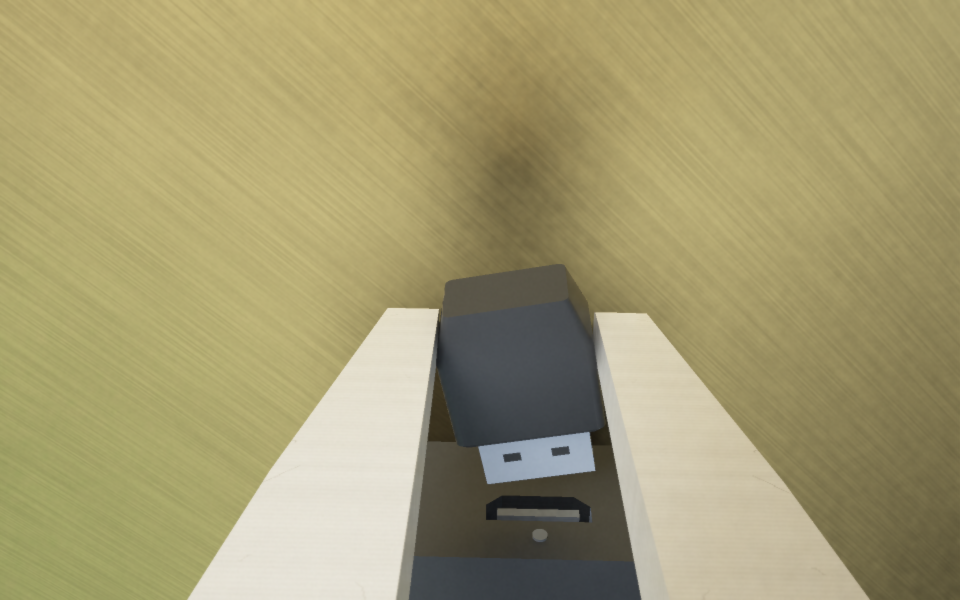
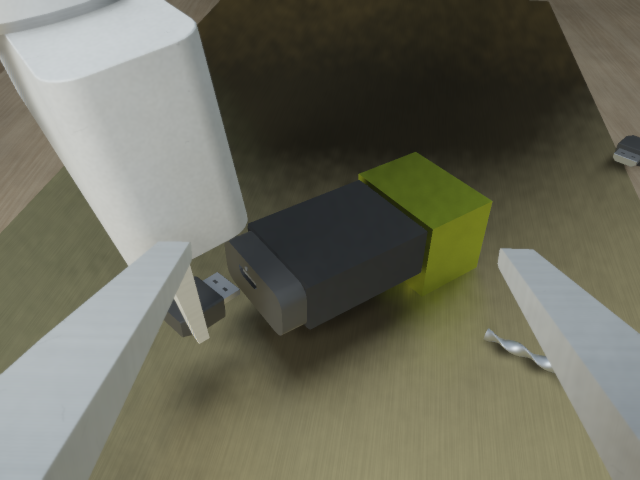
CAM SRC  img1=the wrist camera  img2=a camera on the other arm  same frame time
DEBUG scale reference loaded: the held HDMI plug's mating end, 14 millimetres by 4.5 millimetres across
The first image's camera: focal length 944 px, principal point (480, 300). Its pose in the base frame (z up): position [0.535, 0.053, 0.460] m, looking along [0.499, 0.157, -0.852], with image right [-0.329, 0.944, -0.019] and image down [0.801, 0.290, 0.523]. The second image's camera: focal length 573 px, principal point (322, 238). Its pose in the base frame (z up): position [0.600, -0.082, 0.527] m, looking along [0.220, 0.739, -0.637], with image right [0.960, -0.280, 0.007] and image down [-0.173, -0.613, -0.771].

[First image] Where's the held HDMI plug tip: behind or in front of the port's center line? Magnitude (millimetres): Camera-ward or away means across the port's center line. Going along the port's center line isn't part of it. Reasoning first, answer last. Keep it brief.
The first image: tip at (540, 466), port at (538, 508)
The second image: tip at (229, 284), port at (247, 277)
Let g be the gap along the axis, d the offset away from the first image's camera, and s the offset to the right in the first image
s ≈ 0.0 mm
In the first image it looks 5.3 mm out along the axis: 0.72 g + 0.69 d = 5.3
In the second image it looks 7.7 mm out along the axis: 0.95 g + 0.24 d + 0.2 s = 7.7
Solving: g = 8.4 mm, d = -1.1 mm
Answer: 1.1 mm in front
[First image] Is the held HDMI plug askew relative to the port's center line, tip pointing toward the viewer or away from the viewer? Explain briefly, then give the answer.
If it were straight, the held HDMI plug would be seen about 49° from end-on
It's seen about 48° from end-on
Its back end leans 49 - 48 = 1° toward the viewer, so its tip points away from the viewer
Answer: Away
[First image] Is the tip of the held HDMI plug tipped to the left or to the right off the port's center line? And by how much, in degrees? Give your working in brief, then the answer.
Tip at (540, 466)
20 mm back along its center line: (515, 343)
If it were straight, that would be at (548, 339)
The difference has a component of 32.5 px to the left
At about 8.37 px/mm, that's 32.5 / 8.37 = 3.9 mm
Its back end leans asin(3.9 / 20) = 11° that way, so its tip points to the right
Answer: 11 deg right
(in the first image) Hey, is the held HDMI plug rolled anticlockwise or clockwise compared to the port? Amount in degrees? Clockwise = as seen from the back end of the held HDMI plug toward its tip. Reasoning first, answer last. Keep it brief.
Across its tip, its midline runs from (488, 473) to (594, 460)
Matched to the port, that would run from (488, 473) to (594, 460)
So it's rolled about 0°
Answer: 0 deg
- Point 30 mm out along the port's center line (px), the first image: (550, 323)
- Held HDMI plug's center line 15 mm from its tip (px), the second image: (198, 303)
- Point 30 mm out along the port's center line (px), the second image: (178, 308)
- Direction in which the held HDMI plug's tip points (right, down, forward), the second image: [0.69, -0.44, 0.57]
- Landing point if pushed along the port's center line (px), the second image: (247, 276)
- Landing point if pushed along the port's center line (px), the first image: (537, 513)
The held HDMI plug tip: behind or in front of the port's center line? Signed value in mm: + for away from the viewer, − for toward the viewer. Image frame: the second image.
-0.8
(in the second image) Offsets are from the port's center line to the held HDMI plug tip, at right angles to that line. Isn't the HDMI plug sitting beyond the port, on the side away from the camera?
No
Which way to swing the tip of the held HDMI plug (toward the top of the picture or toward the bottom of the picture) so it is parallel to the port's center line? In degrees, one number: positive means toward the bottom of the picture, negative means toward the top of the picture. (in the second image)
7
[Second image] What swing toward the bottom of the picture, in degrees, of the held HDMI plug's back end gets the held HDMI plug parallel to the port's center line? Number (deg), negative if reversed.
-7
